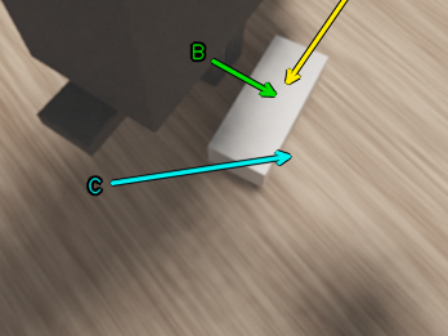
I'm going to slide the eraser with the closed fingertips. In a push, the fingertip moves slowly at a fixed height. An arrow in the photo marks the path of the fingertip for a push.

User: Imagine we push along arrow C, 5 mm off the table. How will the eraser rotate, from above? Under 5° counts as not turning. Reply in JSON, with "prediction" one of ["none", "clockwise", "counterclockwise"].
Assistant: {"prediction": "counterclockwise"}
